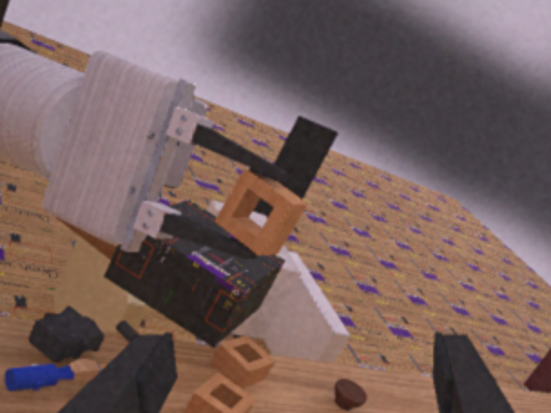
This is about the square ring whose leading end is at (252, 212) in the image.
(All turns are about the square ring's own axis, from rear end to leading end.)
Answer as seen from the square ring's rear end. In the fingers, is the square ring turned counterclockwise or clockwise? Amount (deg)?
counterclockwise, 12 deg
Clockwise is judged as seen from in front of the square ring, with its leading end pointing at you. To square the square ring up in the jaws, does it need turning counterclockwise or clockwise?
counterclockwise
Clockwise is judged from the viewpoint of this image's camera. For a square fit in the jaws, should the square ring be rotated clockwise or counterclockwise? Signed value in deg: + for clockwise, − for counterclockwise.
-12
